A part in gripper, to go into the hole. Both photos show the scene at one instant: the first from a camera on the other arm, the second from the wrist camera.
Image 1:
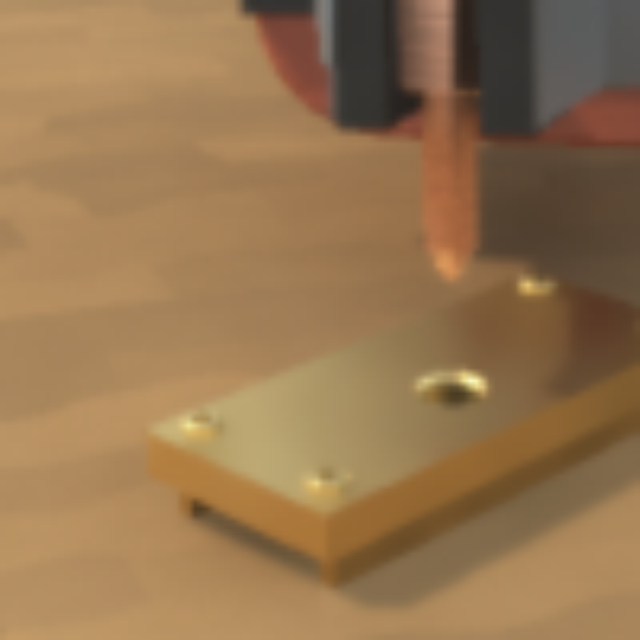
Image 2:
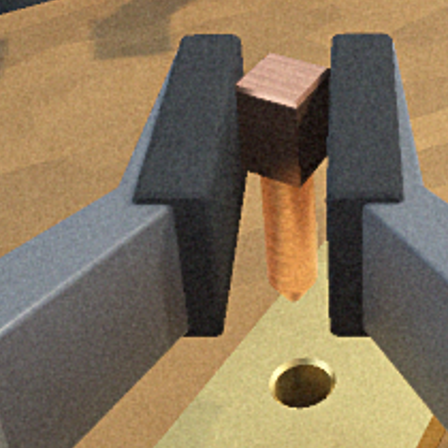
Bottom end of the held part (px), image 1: (451, 275)
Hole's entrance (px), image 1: (451, 389)
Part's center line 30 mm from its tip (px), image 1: (448, 53)
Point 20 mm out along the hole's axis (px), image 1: (453, 256)
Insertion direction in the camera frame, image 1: [-0.01, 0.86, 0.50]
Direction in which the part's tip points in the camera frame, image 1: [0.01, 0.92, 0.39]
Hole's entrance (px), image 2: (302, 382)
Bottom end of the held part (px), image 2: (293, 296)
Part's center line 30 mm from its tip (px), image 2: (285, 132)
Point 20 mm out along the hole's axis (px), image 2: (290, 278)
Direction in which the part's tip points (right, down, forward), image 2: [0.01, 0.87, 0.50]
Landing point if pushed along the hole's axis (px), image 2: (304, 384)
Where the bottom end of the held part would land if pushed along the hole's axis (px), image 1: (449, 387)
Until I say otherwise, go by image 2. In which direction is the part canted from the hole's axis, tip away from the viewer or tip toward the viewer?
Away
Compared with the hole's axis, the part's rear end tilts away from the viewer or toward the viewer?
Toward
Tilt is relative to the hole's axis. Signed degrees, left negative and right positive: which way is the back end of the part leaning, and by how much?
+3°
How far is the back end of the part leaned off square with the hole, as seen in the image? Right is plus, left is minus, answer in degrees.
3°
